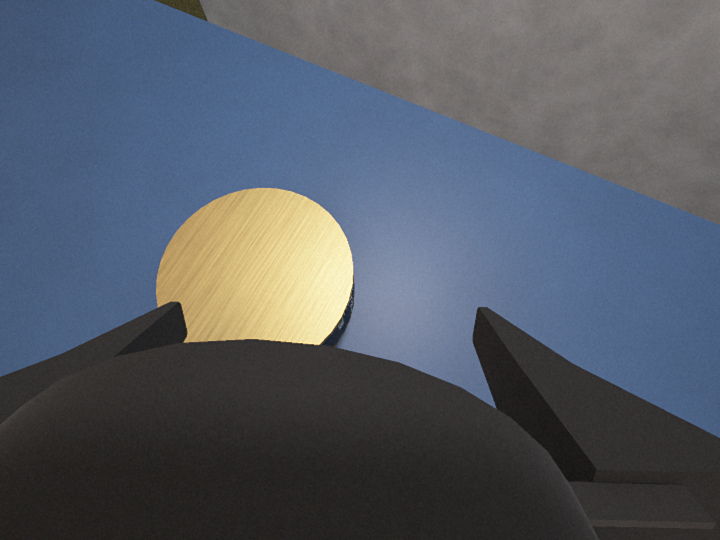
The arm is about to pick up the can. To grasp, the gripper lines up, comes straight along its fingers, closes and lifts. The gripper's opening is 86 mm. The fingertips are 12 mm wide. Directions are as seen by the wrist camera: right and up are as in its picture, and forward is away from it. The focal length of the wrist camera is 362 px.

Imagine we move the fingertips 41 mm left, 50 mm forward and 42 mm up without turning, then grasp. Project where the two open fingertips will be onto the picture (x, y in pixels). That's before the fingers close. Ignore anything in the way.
(144, 205) and (342, 208)

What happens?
The fingers miss it, and close on air.

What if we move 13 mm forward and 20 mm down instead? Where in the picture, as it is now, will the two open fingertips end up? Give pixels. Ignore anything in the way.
(203, 372) and (462, 377)

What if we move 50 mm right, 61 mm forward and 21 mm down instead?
(354, 346) and (539, 350)
